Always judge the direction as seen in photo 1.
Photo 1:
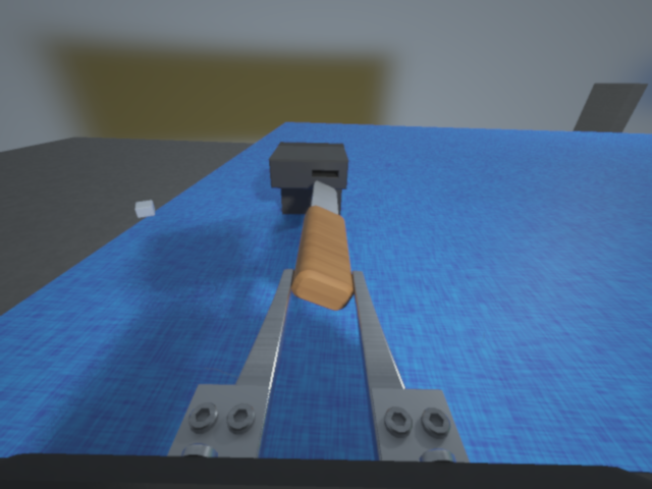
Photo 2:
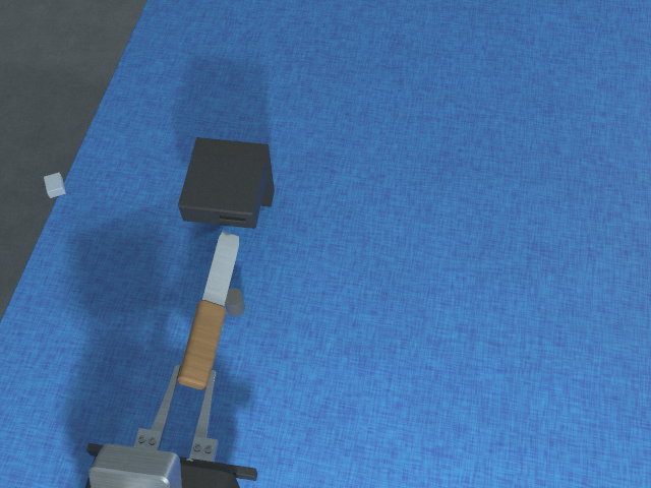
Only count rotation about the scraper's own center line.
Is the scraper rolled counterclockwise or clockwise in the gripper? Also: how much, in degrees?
Clockwise, 24°
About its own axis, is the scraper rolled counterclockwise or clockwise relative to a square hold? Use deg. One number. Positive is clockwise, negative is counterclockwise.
24
